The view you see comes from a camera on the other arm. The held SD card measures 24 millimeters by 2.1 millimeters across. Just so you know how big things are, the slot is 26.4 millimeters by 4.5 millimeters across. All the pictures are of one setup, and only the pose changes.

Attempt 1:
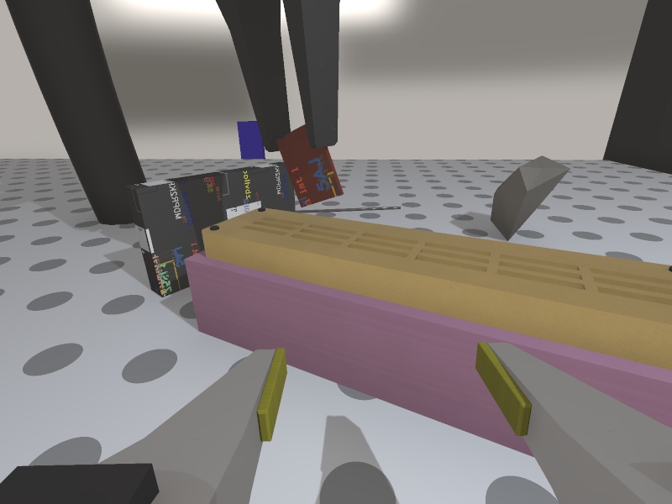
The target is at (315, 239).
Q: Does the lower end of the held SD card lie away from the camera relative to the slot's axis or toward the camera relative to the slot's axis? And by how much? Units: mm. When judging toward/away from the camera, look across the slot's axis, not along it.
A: 2 mm away
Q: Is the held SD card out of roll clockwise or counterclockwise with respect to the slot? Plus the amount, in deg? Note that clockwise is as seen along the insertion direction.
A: 7° clockwise
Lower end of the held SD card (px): (321, 201)
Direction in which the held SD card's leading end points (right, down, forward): [0.34, 0.92, 0.20]

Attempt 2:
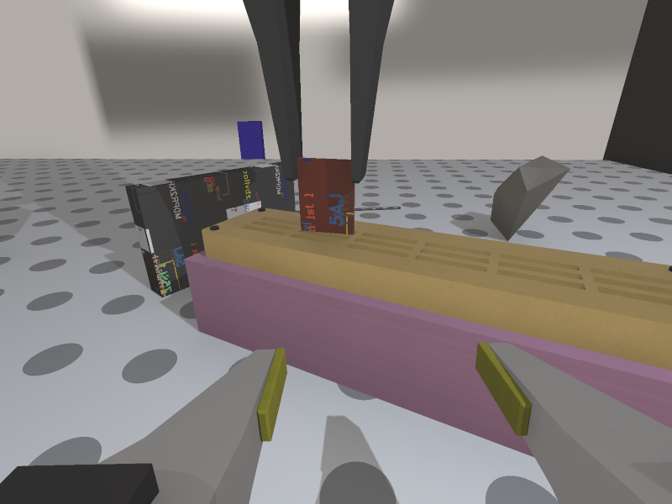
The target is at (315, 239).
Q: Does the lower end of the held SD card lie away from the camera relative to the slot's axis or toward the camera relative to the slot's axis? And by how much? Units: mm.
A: 3 mm toward
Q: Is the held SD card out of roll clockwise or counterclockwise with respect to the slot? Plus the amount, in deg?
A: 13° counterclockwise
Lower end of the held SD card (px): (327, 231)
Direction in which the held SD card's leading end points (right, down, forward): [0.01, 0.89, 0.45]

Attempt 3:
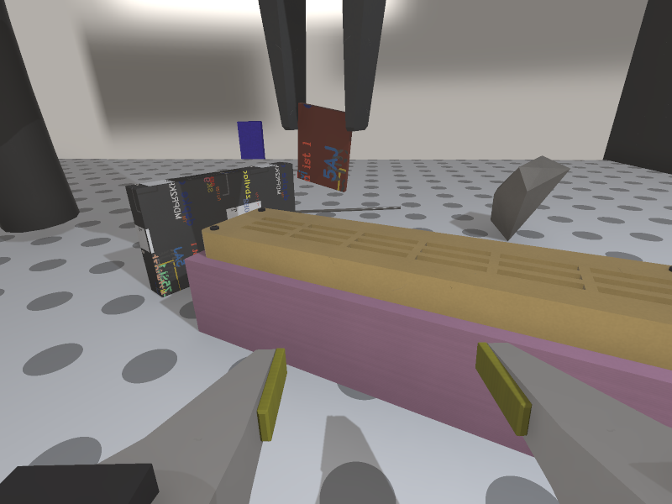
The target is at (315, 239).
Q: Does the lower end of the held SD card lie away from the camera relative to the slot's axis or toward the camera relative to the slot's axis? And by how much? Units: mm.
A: 4 mm away
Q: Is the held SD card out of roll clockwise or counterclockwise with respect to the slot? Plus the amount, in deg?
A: 1° clockwise
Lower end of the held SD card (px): (321, 184)
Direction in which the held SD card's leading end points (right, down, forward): [-0.07, 0.81, 0.58]

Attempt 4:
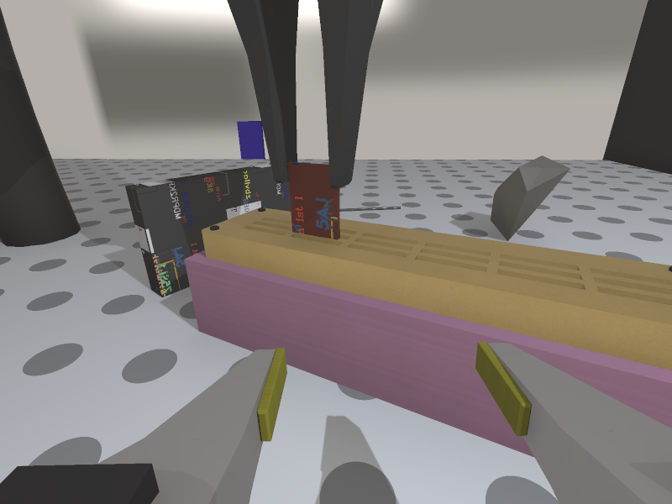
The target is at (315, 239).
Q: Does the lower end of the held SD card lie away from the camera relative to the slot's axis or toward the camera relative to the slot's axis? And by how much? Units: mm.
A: 0 mm
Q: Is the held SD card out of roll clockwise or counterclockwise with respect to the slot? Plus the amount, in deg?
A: 0°
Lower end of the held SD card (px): (315, 235)
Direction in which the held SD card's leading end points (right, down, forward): [0.01, 0.92, 0.39]
